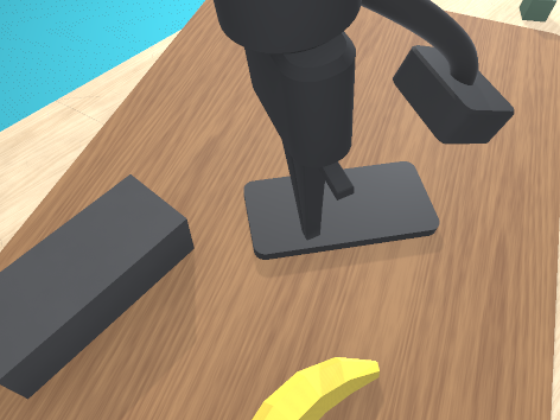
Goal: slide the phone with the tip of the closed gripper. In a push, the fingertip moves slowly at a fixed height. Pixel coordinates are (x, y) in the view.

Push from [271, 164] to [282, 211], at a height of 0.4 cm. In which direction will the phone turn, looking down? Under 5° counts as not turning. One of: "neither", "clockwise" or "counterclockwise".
counterclockwise
